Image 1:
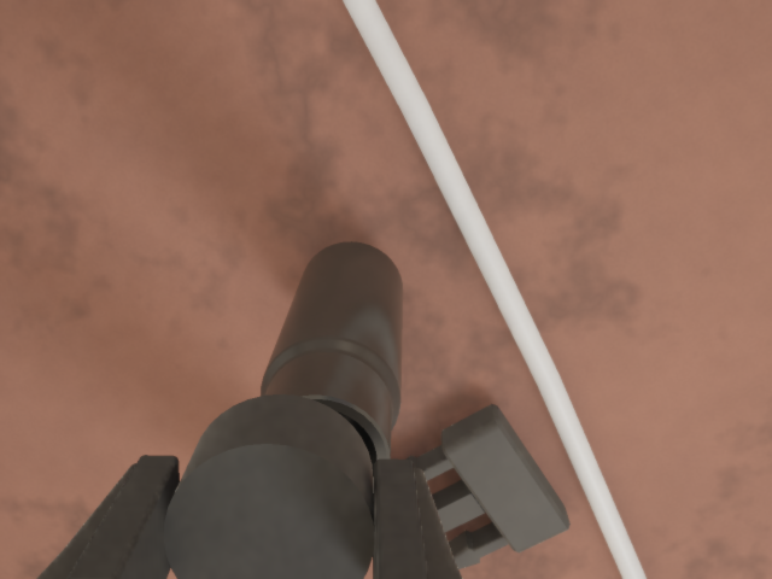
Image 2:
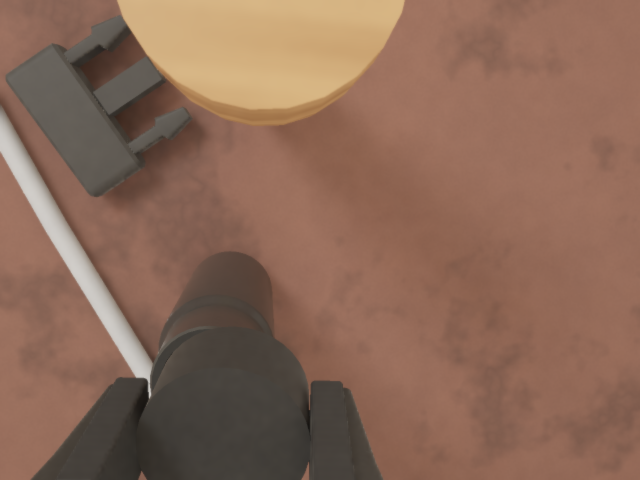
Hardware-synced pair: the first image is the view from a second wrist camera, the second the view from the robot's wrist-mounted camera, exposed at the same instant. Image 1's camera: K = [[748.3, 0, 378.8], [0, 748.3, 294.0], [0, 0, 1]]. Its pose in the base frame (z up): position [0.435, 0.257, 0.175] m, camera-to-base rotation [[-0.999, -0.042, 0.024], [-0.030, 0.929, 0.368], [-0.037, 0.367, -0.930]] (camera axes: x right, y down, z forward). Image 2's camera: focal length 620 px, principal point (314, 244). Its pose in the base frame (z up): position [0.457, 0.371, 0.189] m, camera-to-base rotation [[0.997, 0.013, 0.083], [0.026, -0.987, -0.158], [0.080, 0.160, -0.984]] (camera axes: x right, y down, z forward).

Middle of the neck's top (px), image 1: (318, 459)
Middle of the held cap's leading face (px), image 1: (282, 477)
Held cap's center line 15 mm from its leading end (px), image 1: (270, 534)
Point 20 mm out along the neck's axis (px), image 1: (301, 544)
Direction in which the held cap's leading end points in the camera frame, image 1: [-0.02, -0.27, 0.96]
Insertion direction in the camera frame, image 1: [0.04, -0.37, 0.93]
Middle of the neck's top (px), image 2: (209, 383)
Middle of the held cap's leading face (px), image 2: (234, 395)
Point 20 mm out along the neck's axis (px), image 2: (198, 431)
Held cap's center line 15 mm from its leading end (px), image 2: (224, 442)
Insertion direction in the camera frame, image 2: [-0.08, -0.16, 0.98]
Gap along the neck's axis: 5.5 mm
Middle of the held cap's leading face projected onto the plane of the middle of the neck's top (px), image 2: (235, 384)
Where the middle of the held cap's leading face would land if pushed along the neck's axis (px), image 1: (287, 457)

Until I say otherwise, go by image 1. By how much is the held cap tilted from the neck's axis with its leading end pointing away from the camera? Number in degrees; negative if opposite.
6.7

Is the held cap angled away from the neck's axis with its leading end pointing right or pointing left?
Left

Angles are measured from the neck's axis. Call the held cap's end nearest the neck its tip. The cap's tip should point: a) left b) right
b

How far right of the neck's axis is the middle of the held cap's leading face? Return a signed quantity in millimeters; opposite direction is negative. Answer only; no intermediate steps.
-4.9

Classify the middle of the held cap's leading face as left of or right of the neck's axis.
Left

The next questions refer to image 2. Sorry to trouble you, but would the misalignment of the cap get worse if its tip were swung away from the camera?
No

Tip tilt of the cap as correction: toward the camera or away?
As correction, the tip should be tilted 6.7° away from the camera.
